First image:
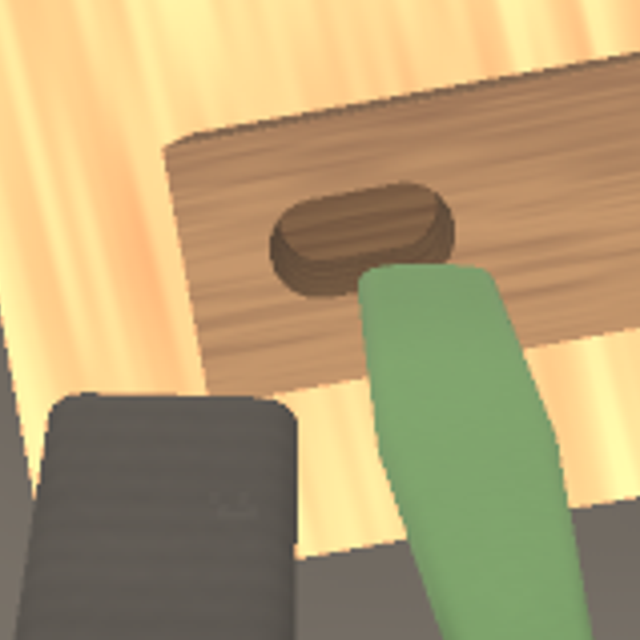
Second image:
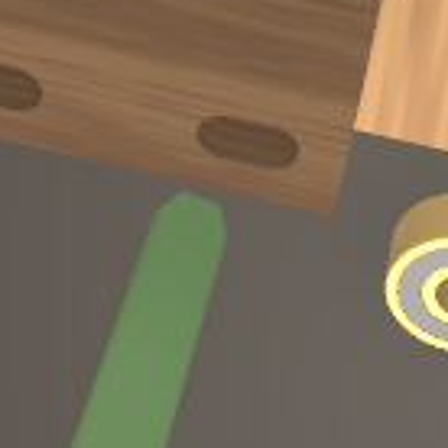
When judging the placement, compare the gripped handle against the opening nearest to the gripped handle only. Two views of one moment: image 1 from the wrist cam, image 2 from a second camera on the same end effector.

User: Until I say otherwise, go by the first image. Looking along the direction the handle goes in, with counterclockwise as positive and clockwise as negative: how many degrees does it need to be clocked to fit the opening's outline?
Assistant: 10°

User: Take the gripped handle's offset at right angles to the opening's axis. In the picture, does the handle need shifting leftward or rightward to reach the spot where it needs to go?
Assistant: It needs shifting leftward.

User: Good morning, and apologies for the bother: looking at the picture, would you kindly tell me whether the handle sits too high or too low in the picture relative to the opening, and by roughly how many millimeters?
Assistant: Too low, by 1.4 mm

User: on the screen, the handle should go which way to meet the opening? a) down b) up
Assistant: b

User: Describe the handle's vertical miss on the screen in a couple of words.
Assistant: Too far down

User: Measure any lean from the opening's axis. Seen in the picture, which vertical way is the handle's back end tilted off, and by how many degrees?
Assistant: Down, 6°

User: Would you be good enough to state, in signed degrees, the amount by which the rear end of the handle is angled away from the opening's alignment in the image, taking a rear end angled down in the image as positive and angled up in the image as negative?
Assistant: +6°

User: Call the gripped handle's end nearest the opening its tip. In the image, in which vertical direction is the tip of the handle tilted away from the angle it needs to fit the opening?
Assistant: Up
